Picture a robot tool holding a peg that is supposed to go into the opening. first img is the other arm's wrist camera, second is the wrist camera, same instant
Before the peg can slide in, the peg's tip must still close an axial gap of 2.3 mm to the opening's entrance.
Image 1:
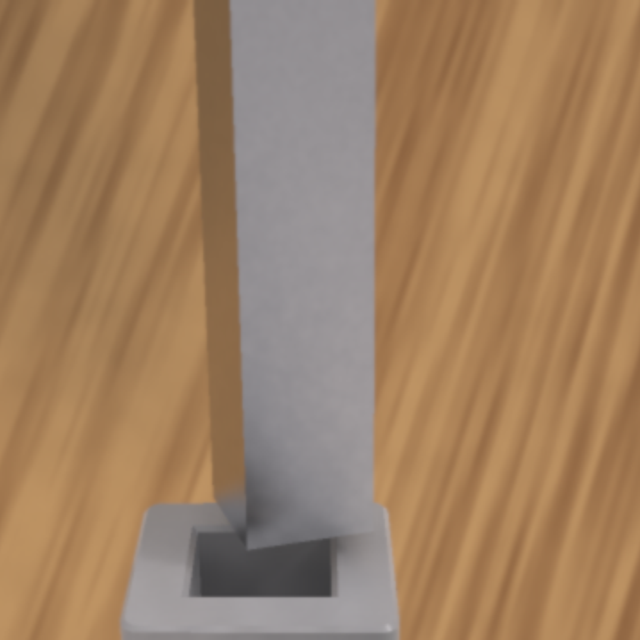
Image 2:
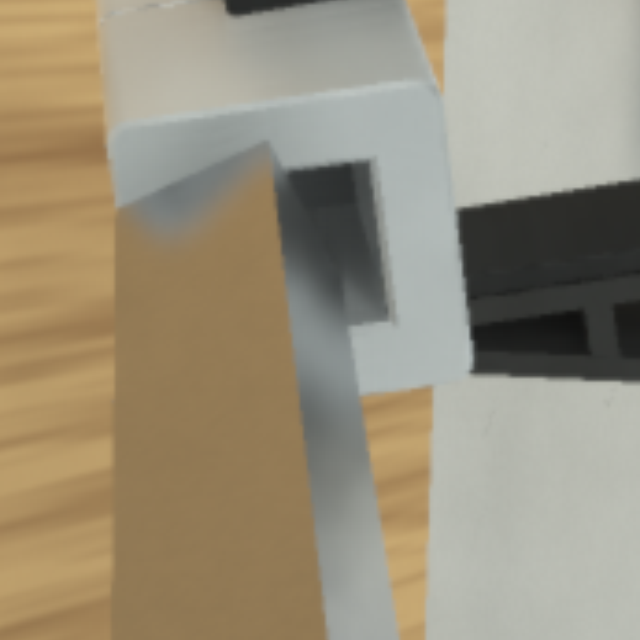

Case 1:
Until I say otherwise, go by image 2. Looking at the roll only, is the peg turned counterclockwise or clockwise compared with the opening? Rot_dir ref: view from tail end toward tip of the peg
Counterclockwise
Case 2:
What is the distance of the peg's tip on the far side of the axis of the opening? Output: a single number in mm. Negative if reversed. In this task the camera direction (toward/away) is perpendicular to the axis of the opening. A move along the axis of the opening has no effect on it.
-2.7
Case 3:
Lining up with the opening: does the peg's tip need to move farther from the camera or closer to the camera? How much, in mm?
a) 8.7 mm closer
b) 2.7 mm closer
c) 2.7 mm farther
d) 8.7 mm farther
c
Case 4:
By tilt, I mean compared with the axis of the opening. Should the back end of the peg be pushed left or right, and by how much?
Right, 2°
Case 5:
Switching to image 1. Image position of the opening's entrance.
(261, 559)
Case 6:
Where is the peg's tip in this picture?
(290, 513)
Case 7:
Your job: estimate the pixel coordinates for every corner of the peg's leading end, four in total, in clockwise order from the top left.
(213, 497), (330, 480), (373, 531), (247, 549)
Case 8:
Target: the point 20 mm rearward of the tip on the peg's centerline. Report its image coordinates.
(286, 295)
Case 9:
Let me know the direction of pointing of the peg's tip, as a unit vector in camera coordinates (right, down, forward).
[0.05, 0.93, 0.36]
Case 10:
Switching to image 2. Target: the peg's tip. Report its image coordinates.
(228, 244)
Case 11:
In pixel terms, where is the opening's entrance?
(292, 256)
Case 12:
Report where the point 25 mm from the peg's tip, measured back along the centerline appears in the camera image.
(241, 411)
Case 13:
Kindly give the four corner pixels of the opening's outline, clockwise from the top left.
(192, 188), (370, 162), (390, 323), (216, 348)
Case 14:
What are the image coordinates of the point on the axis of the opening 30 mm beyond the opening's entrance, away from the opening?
(335, 460)
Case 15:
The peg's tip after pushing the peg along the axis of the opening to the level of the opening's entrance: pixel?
(226, 231)
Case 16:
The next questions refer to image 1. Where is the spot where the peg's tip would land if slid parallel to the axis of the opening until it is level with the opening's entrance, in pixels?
(291, 536)
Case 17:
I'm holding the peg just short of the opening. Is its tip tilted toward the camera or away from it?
Toward the camera.
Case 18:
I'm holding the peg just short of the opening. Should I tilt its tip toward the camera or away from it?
Away from the camera.
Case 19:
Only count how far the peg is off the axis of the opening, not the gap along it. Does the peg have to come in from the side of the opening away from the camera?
Yes
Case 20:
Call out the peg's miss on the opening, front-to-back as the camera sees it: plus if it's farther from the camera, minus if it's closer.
+4.0 mm
